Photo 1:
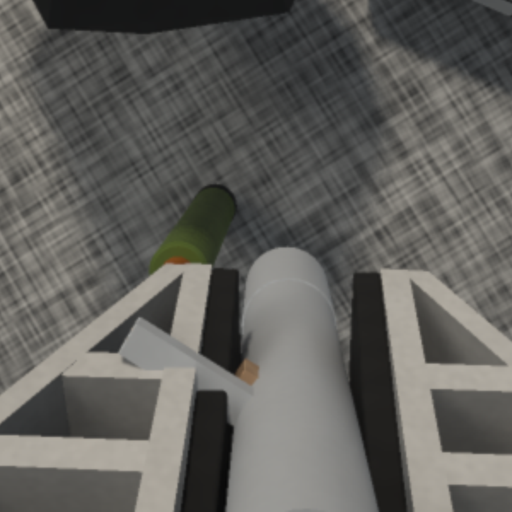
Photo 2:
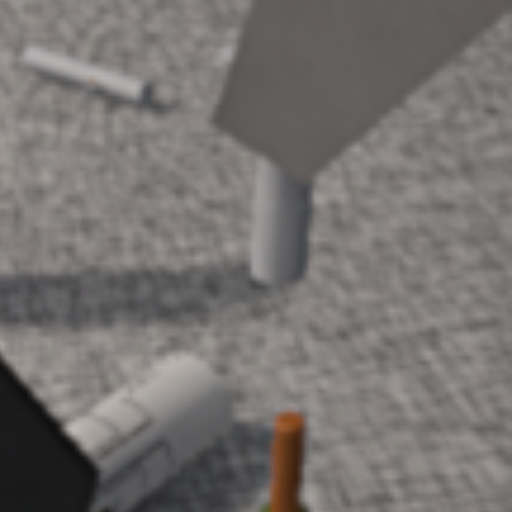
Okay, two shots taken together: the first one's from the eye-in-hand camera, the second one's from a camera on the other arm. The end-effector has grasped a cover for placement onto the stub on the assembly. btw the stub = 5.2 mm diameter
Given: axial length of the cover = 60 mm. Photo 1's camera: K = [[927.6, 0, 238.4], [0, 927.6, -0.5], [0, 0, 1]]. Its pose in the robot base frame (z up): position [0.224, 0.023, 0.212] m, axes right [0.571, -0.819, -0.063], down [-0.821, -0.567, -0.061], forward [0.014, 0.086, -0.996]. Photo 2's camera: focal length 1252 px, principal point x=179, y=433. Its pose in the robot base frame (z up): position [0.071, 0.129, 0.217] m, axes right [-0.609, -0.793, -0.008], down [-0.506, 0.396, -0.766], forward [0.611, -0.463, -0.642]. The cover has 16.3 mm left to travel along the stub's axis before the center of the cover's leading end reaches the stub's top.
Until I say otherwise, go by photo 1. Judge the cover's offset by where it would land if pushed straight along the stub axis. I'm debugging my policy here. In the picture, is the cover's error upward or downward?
Upward
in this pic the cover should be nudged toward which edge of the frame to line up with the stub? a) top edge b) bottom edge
b
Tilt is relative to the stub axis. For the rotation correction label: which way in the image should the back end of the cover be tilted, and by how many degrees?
Left, 2°
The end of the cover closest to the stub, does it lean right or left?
It leans left.
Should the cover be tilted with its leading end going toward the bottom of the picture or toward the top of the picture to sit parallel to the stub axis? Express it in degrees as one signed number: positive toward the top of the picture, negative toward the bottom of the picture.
-1
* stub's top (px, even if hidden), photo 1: x=157, y=310
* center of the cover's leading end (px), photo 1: x=286, y=287
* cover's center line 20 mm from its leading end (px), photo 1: x=290, y=344
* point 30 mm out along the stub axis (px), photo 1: x=112, y=391
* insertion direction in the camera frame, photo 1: [0.06, 0.06, 1.00]
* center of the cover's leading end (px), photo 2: x=278, y=272
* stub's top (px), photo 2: x=290, y=419
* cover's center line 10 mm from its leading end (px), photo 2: x=282, y=219
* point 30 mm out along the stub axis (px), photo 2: x=301, y=262
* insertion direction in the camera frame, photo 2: [0.01, 0.77, 0.64]
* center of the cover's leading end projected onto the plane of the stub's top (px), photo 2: x=274, y=351
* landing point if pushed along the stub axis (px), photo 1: x=288, y=257
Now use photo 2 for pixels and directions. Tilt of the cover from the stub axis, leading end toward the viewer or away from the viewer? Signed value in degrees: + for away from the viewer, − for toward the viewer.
-1
